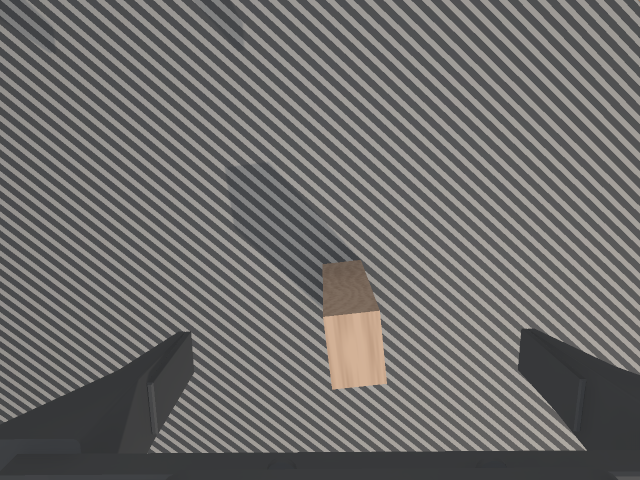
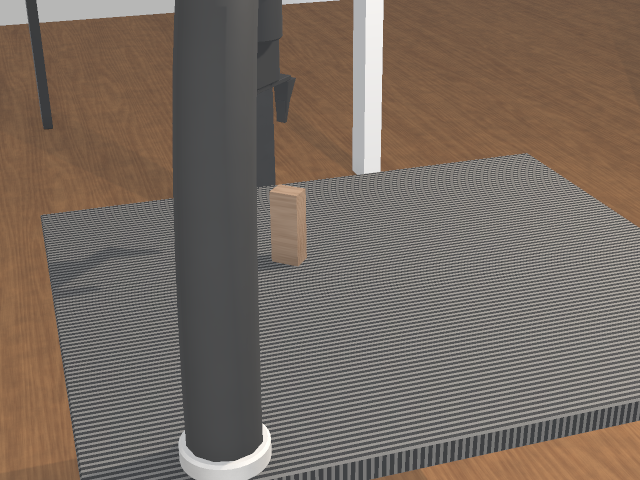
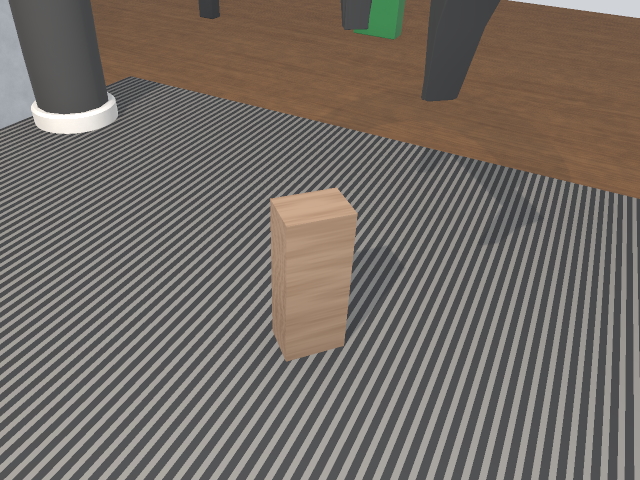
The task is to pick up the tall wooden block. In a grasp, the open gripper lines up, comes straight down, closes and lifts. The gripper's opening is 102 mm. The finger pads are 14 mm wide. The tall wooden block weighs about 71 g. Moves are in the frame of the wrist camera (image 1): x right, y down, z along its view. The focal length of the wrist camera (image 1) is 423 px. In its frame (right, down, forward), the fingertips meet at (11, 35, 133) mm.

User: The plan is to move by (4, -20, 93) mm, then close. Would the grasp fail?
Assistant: Yes.
